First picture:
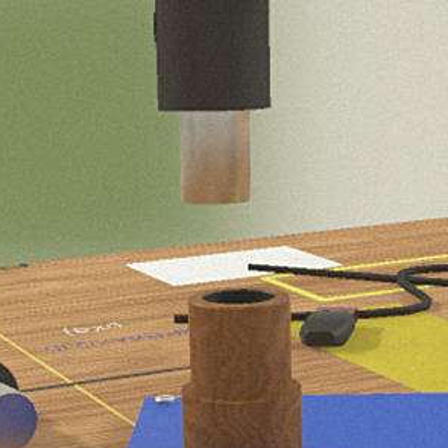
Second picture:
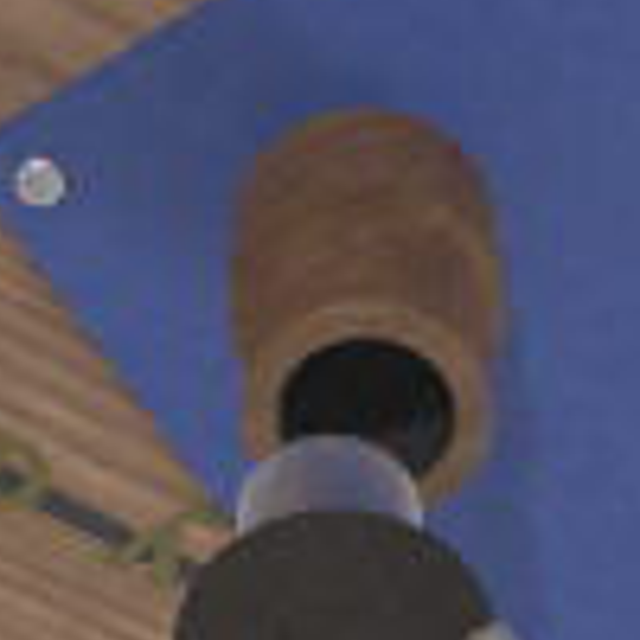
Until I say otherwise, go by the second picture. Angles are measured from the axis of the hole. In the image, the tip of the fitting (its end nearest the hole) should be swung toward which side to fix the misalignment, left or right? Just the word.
right
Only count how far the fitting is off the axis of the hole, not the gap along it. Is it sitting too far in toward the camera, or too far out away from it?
Too far in toward the camera
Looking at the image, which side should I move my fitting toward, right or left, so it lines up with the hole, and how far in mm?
Right, 2.8 mm
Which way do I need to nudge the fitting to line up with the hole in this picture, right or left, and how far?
Right, 2.8 mm
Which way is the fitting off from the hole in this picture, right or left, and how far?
Left, 2.8 mm
